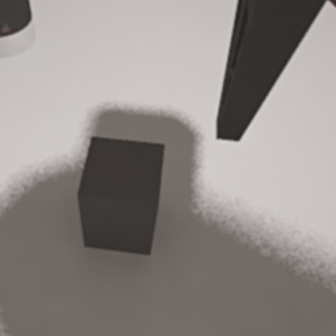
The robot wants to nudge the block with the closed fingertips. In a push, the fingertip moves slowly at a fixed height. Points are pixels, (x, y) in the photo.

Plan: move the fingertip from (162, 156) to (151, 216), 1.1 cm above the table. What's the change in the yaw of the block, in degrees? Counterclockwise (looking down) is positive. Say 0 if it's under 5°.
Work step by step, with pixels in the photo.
In the photo, it goes mostly down.
The center of mass is at (122, 198). Projected to the push's height, it's at (121, 211).
The push's line passes right of the center of mass.
Pushing down, right of the center of mass, turns it clockwise.
Answer: -52
